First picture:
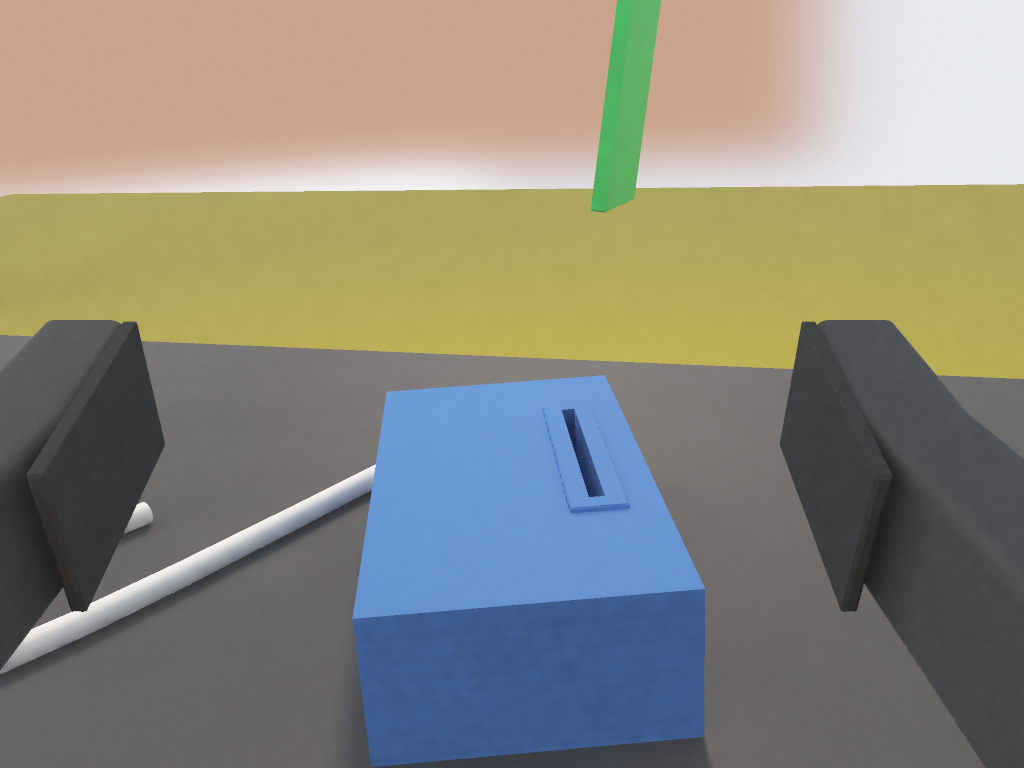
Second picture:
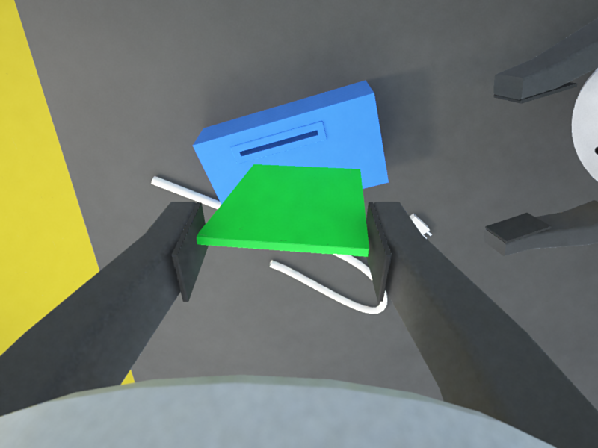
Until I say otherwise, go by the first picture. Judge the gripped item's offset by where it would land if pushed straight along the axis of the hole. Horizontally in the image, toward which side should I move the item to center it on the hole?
The left.
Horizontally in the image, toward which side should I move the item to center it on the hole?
The left.
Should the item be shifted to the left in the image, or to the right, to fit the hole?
It should be shifted to the left.
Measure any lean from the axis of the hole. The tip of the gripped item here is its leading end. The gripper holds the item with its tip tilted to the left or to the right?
The tip is tilted to the left.
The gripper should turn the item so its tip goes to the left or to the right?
So the tip goes to the right.
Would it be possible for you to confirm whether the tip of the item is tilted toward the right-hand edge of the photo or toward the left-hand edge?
It is tilted toward the left-hand edge.
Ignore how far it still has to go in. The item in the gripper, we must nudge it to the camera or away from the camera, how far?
Away from the camera, 18.0 mm.
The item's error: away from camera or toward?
Toward the camera.
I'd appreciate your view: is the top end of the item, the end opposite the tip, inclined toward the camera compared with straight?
No
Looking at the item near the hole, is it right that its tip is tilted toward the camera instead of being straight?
Yes
